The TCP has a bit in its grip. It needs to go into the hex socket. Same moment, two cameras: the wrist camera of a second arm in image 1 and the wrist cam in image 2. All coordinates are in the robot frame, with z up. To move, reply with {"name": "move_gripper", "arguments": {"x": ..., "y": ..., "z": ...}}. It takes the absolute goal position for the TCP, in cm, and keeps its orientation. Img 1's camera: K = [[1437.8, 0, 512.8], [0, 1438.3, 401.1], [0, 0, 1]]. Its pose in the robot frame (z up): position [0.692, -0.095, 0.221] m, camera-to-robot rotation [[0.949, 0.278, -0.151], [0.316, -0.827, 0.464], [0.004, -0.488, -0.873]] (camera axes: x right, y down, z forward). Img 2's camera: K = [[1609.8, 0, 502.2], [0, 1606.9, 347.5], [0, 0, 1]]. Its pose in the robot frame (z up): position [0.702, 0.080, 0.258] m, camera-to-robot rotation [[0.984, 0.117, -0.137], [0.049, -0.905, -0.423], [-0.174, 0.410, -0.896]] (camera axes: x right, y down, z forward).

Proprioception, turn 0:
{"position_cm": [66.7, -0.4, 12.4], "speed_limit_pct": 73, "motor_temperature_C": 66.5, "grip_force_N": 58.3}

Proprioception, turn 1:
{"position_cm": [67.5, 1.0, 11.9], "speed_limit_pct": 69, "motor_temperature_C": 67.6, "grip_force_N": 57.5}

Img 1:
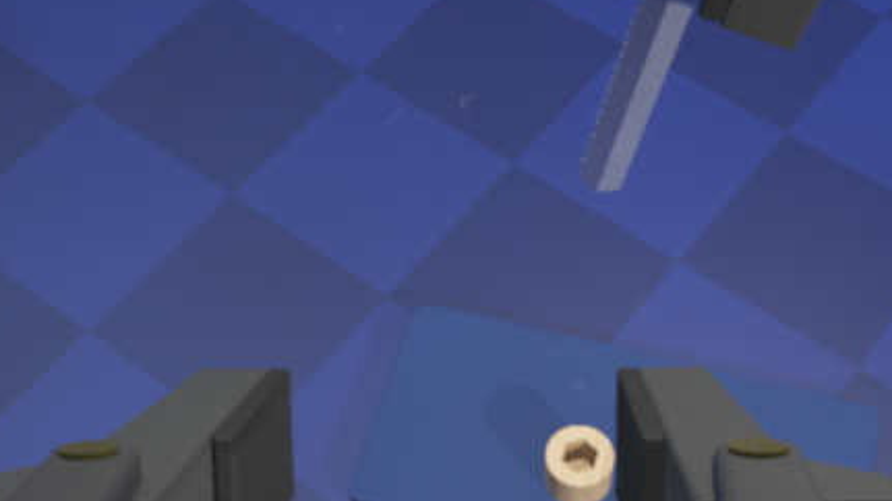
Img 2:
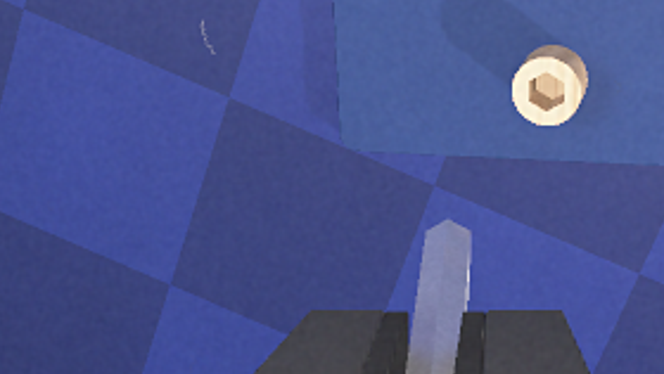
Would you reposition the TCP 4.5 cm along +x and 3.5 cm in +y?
{"name": "move_gripper", "arguments": {"x": 72.0, "y": 4.5, "z": 11.9}}

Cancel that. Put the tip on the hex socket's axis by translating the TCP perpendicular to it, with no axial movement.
{"name": "move_gripper", "arguments": {"x": 67.6, "y": 0.9, "z": 11.9}}
